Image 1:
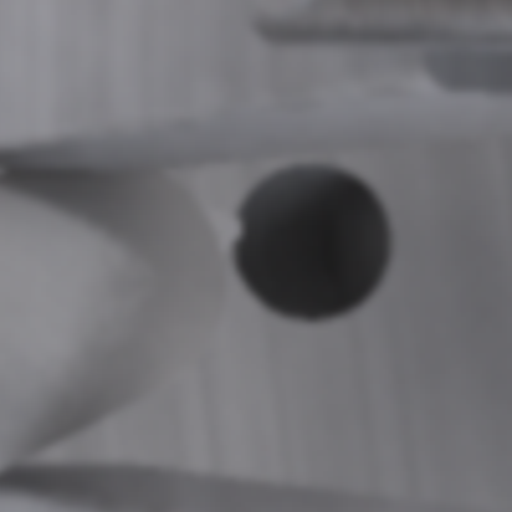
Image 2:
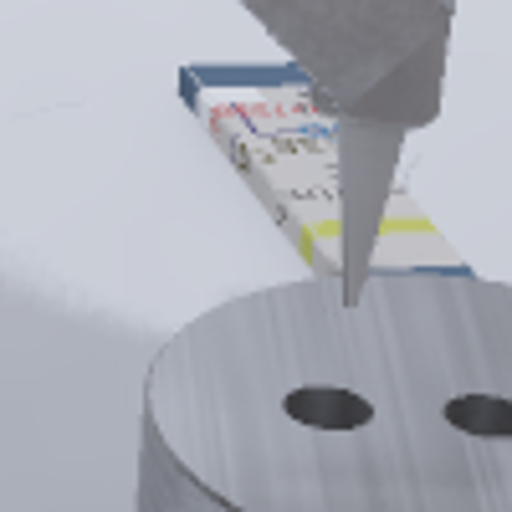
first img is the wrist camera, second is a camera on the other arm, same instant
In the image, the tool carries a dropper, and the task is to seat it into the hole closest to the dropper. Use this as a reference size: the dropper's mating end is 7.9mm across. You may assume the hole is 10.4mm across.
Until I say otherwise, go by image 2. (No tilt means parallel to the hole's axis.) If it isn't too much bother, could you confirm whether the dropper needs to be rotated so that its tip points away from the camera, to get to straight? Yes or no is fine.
Yes

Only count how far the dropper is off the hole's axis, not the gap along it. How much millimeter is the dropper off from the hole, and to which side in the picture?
1.1 mm to the right

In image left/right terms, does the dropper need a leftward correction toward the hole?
Yes
